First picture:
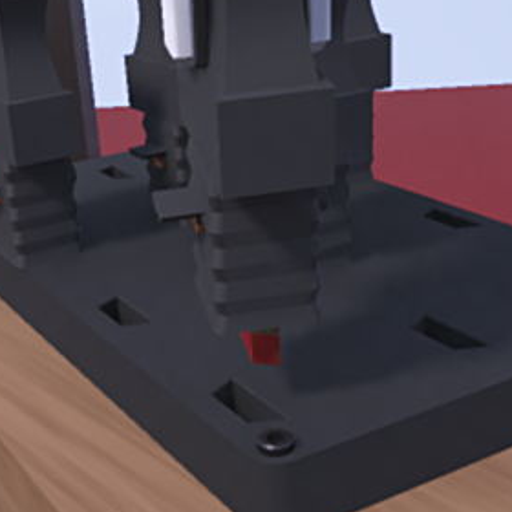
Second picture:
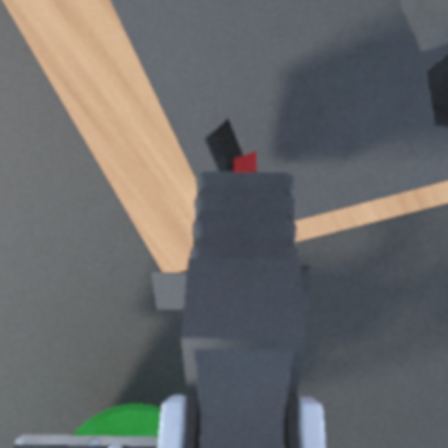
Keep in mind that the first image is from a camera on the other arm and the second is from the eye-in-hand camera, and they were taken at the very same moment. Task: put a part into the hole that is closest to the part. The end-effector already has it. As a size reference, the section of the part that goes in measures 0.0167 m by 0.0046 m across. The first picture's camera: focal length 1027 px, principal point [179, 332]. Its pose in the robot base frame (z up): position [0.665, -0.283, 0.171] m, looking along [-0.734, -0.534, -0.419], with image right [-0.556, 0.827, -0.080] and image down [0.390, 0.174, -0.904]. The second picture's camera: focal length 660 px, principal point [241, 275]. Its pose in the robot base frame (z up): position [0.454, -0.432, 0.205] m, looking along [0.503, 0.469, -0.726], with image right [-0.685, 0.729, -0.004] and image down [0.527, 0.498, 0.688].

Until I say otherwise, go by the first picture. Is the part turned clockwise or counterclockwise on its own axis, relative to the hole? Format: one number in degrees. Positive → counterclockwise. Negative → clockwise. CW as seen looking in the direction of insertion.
-19
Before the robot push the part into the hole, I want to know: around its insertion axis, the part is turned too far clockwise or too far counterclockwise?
Too far clockwise
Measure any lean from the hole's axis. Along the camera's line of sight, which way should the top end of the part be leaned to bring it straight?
Away from the camera
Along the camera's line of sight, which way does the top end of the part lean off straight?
Toward the camera
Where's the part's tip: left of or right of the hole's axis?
Right
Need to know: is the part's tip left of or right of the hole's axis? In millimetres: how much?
Right, 3.1 mm
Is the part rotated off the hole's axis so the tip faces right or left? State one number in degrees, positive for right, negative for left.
-1
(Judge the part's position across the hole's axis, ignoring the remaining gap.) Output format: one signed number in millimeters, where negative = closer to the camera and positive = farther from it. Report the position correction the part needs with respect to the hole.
-2.6
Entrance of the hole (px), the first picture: [244, 402]
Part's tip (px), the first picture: [257, 344]
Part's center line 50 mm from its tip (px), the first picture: [248, 87]
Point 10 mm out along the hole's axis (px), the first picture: [241, 355]
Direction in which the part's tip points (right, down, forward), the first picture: [0.07, 0.85, 0.52]
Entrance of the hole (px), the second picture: [229, 159]
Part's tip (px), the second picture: [244, 179]
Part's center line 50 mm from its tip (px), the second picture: [242, 378]
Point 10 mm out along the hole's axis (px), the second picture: [228, 184]
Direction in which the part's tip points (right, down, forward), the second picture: [0.01, -0.77, 0.64]
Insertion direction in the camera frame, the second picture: [0.00, -0.69, 0.73]
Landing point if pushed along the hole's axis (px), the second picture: [244, 152]
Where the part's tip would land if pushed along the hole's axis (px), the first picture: [259, 394]
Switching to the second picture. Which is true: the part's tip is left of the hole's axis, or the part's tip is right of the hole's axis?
Right
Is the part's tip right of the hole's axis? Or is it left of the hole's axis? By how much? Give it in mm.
Right, 3.5 mm
